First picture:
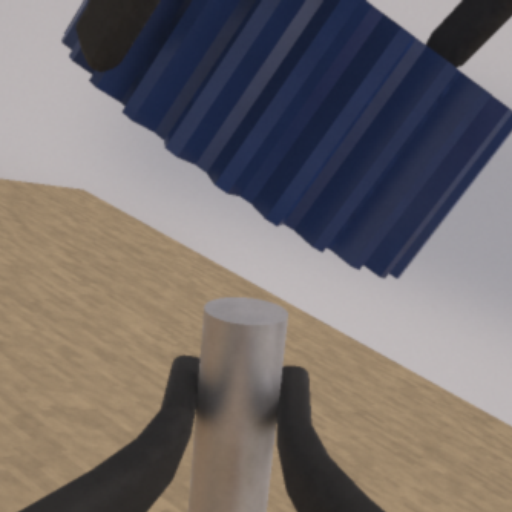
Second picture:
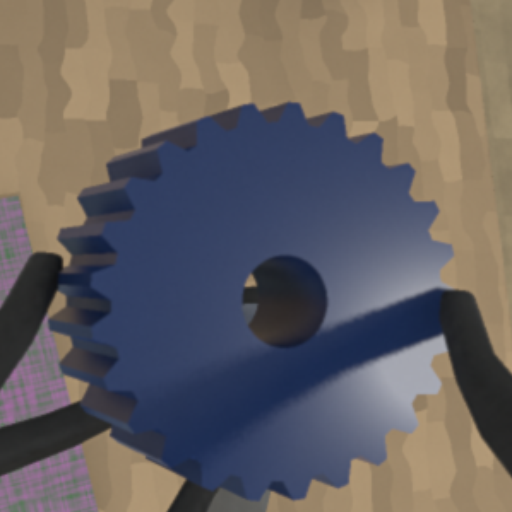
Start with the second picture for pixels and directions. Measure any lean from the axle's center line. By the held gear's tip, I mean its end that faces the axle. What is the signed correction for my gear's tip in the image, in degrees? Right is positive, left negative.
21.6°
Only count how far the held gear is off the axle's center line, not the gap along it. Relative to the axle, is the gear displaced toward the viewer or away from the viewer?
Toward the viewer
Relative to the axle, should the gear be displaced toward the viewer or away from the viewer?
Away from the viewer
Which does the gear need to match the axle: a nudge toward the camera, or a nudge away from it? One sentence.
It needs a nudge away from the camera.
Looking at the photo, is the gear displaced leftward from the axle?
Yes
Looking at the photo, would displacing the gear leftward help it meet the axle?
No
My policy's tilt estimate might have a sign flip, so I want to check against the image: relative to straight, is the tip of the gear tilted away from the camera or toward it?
The tip is tilted away from the camera.
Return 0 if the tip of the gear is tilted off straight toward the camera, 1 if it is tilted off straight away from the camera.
1
